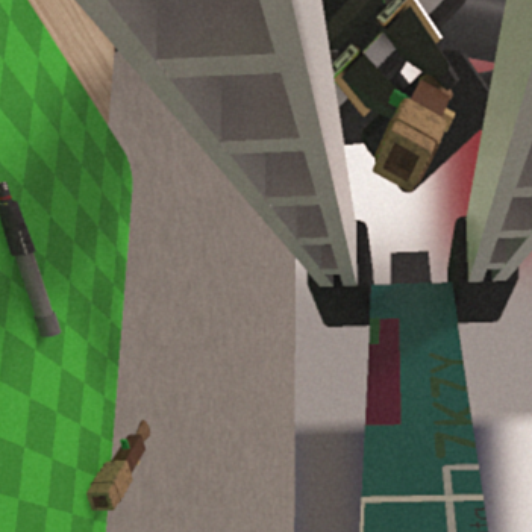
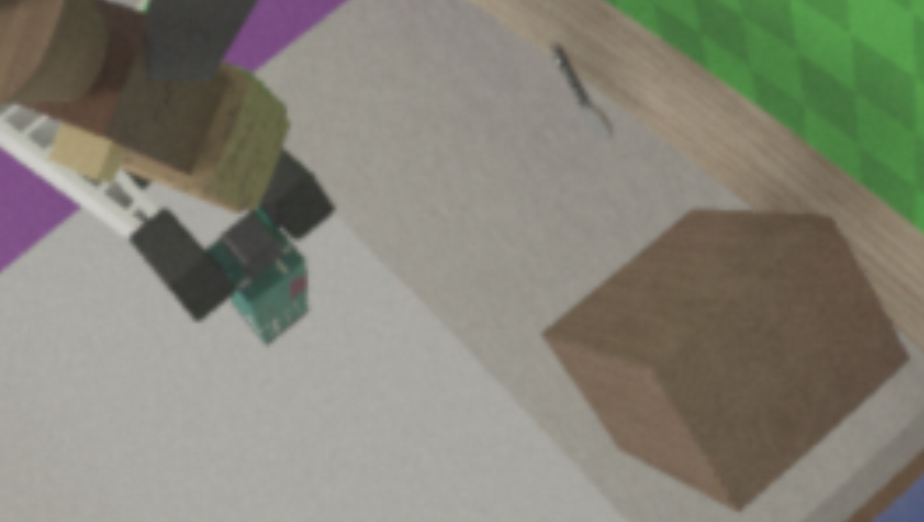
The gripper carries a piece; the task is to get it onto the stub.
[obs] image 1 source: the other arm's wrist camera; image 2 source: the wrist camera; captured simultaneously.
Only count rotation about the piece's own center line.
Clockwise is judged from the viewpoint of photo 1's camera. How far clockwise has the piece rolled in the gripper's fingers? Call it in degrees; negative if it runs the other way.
-23
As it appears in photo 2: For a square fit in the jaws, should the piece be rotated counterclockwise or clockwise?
Counterclockwise
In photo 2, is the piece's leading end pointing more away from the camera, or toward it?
Away
